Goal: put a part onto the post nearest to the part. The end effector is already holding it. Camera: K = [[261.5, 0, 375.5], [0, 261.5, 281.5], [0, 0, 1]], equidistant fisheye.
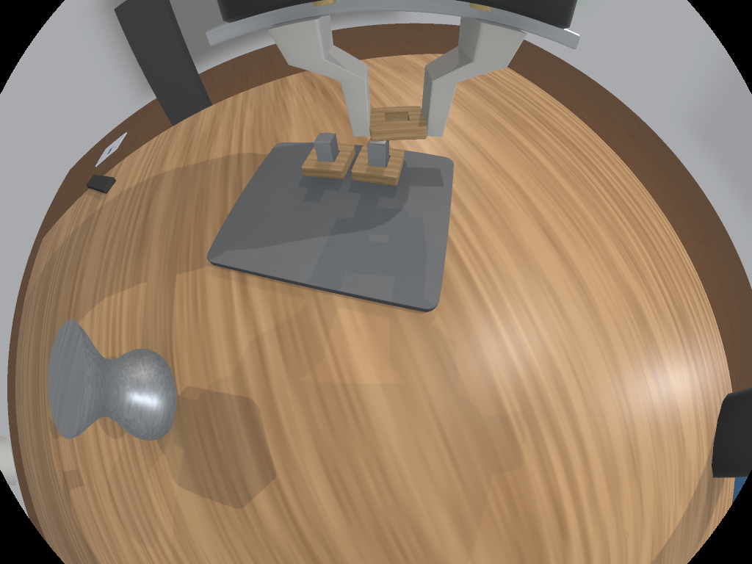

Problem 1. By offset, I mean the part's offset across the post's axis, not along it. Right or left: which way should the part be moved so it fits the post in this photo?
left
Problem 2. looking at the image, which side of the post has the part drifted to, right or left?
right
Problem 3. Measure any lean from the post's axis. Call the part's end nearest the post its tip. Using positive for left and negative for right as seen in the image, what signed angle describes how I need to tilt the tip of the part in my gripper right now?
4°
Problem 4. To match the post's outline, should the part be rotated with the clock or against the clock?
with
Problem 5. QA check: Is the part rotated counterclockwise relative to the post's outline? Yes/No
Yes
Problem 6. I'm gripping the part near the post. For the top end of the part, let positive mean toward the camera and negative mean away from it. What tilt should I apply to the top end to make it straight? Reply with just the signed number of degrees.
5
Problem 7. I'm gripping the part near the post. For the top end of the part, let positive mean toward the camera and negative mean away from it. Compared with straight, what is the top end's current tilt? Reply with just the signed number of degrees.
-5
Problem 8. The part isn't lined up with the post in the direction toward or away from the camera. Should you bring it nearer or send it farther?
Farther
